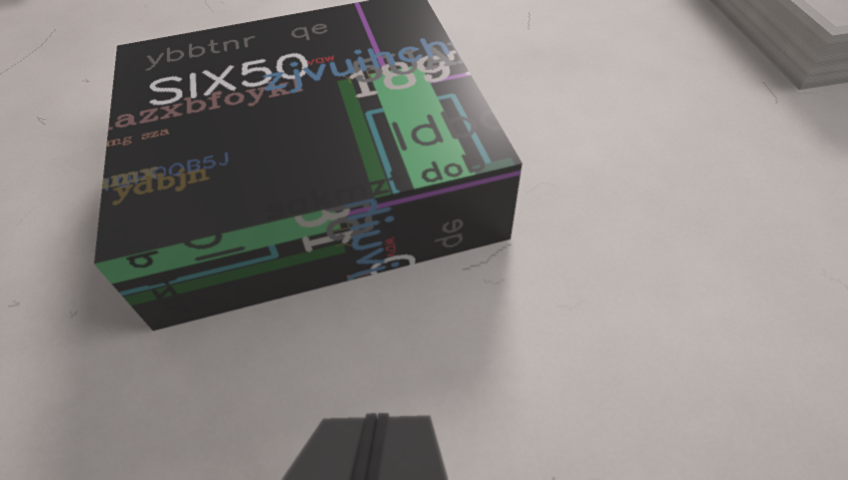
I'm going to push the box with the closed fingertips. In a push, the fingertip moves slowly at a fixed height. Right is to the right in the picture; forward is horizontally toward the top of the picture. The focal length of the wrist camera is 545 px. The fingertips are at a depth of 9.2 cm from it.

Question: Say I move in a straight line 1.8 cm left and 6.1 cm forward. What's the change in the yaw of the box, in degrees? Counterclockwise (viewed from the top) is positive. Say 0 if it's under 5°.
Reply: 0

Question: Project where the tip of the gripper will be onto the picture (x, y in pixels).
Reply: (317, 188)

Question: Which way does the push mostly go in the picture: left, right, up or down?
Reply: up

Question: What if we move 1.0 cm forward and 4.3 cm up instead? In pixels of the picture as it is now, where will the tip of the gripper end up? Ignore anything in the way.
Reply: (348, 250)

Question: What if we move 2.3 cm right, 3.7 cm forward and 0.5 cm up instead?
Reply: (499, 252)

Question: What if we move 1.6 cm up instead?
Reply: (369, 414)
